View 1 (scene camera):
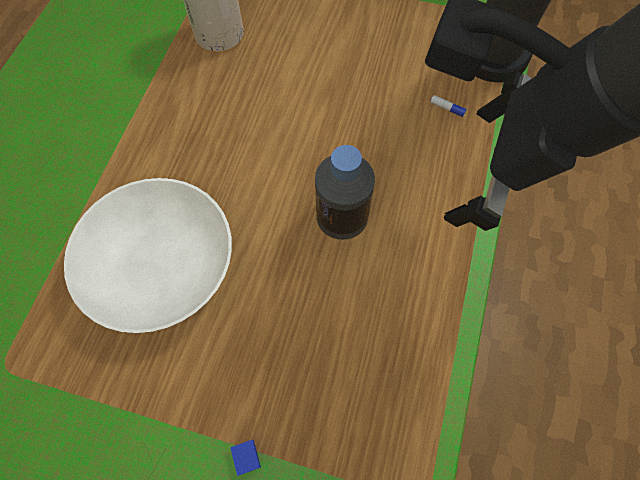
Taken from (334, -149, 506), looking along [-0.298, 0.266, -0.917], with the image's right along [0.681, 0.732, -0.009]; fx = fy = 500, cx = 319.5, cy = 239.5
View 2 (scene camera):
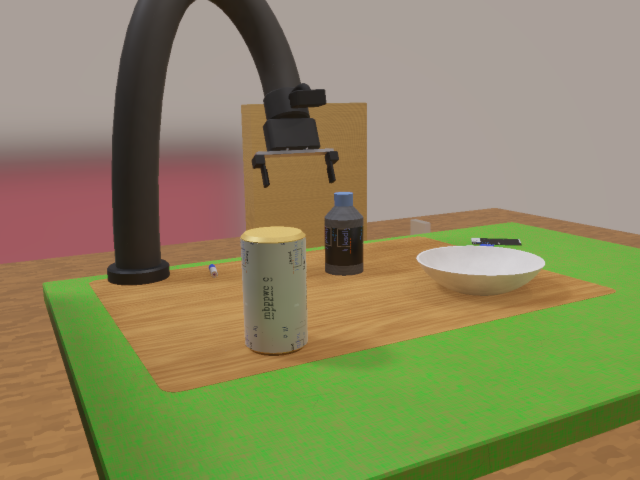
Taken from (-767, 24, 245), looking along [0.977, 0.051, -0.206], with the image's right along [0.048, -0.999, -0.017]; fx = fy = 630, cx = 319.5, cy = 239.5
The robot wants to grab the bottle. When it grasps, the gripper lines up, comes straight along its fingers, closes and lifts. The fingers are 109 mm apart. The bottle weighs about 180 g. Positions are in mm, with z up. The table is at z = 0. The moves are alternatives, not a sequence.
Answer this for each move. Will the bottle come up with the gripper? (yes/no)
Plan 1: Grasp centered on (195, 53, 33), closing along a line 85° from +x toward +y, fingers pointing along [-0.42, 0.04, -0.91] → no
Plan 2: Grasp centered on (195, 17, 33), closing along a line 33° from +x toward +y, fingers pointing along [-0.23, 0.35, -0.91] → no
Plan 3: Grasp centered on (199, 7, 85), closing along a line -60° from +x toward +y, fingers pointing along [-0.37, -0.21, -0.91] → no
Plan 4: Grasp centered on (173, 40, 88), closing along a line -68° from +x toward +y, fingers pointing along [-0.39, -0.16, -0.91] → yes
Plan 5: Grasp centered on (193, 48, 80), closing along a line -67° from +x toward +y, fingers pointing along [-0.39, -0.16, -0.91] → no
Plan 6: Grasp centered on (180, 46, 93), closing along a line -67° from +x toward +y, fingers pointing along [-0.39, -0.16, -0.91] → no
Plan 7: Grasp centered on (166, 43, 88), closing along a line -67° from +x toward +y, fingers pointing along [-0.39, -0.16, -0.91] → yes
